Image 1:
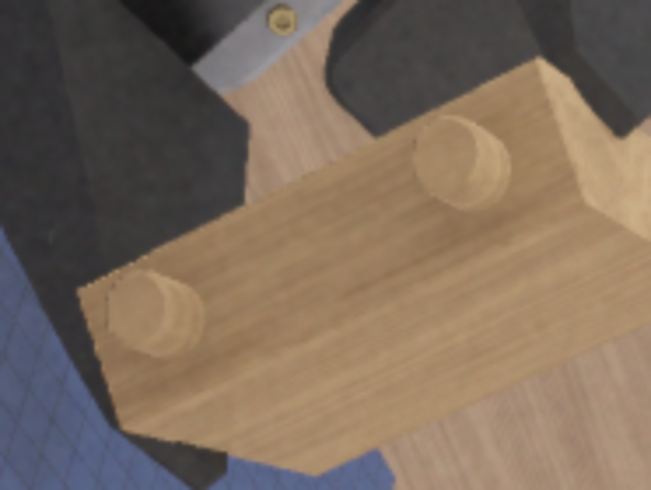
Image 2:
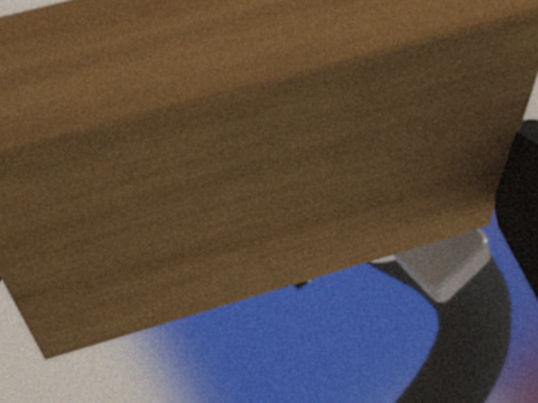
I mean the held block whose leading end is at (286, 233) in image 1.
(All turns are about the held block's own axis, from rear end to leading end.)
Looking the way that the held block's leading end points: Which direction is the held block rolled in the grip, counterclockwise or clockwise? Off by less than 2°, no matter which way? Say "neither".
counterclockwise
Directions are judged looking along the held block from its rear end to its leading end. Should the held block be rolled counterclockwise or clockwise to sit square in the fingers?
clockwise
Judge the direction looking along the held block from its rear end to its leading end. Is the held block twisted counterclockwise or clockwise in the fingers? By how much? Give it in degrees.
counterclockwise, 15°
